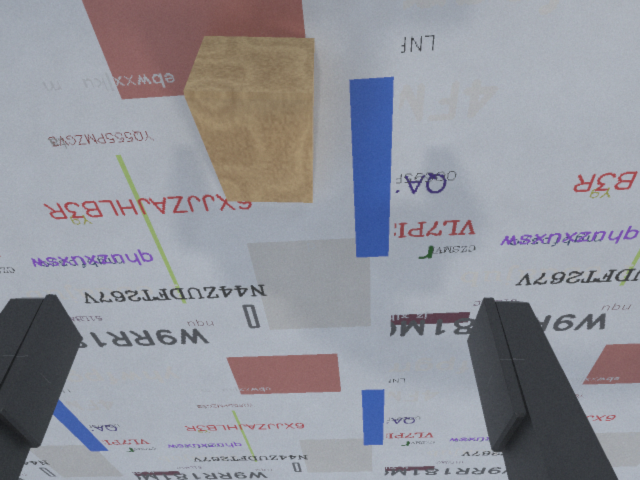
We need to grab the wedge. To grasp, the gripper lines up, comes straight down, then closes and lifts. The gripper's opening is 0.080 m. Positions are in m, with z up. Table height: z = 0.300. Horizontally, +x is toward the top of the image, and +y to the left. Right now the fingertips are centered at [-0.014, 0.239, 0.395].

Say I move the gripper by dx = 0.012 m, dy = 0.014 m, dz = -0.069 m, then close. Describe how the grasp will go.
It's held firmly, and lifts cleanly.

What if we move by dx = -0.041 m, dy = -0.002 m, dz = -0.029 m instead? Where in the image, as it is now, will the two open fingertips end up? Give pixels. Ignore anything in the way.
[160, 315] and [429, 317]

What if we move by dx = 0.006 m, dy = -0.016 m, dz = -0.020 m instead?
[167, 225] and [537, 228]

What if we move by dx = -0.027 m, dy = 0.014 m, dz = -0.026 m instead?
[87, 293] and [379, 296]
